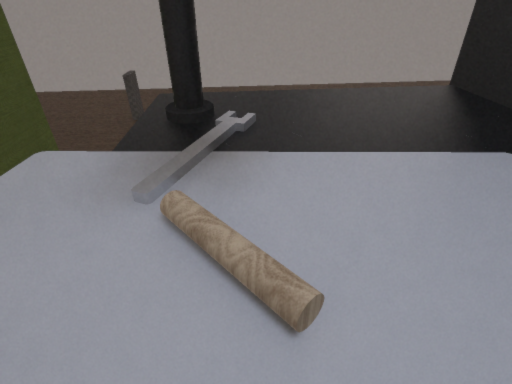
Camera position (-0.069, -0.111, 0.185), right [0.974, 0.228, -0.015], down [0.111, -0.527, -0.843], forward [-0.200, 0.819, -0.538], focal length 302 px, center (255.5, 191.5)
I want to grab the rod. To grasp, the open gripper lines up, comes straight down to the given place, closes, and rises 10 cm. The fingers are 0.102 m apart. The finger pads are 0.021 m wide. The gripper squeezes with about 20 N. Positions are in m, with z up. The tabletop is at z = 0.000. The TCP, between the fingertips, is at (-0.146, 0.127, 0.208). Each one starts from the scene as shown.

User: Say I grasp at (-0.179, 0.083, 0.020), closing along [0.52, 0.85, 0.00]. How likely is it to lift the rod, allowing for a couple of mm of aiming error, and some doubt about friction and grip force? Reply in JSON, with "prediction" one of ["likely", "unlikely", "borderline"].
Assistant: {"prediction": "borderline"}

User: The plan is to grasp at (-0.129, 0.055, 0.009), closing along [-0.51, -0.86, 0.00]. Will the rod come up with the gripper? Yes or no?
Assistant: Yes

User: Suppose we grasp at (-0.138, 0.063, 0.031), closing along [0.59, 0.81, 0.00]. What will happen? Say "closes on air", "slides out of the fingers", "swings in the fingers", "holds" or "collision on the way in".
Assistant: closes on air

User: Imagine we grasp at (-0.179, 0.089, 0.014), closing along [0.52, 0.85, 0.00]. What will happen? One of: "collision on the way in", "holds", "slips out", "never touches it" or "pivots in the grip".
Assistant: holds

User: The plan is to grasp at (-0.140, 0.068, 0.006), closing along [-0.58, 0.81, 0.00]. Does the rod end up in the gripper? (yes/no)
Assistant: no
